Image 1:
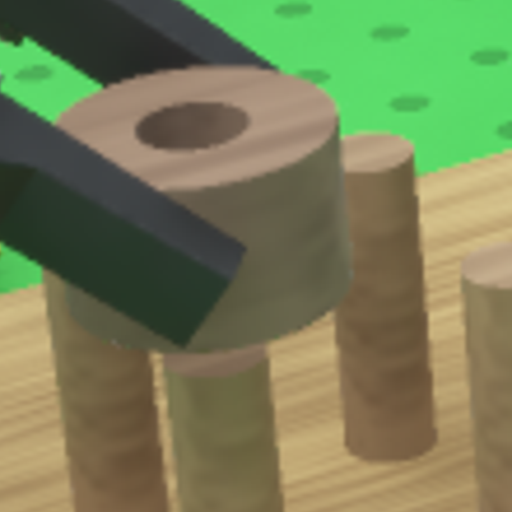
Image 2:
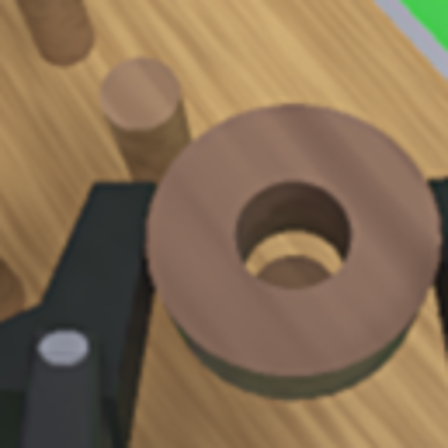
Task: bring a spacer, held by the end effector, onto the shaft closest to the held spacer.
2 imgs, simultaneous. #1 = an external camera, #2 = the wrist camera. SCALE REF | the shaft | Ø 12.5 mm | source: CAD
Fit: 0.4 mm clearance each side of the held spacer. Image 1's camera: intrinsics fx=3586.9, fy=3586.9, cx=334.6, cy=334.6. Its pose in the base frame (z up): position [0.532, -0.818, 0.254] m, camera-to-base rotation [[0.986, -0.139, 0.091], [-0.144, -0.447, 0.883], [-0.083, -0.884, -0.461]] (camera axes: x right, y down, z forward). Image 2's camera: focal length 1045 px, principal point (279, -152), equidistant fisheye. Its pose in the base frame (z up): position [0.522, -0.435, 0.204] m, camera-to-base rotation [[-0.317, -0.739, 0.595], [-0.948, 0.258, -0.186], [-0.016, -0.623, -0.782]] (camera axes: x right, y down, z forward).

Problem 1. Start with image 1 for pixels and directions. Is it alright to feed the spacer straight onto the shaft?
Yes. It's lined up and straight, so guide it straight on.
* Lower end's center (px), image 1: (210, 287)
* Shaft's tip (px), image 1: (214, 352)
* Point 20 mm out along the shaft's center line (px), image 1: (197, 198)
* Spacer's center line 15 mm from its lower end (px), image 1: (197, 170)
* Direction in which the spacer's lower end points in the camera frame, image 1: [0.08, 0.88, 0.46]
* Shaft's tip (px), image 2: (294, 296)
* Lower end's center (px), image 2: (294, 279)
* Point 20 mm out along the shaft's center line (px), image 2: (293, 258)
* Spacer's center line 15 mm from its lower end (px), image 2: (293, 247)
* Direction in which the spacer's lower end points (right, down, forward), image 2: [0.02, 0.62, 0.78]
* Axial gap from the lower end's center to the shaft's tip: 8.6 mm
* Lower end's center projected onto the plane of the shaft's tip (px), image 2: (294, 294)
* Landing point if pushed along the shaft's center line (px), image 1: (217, 352)
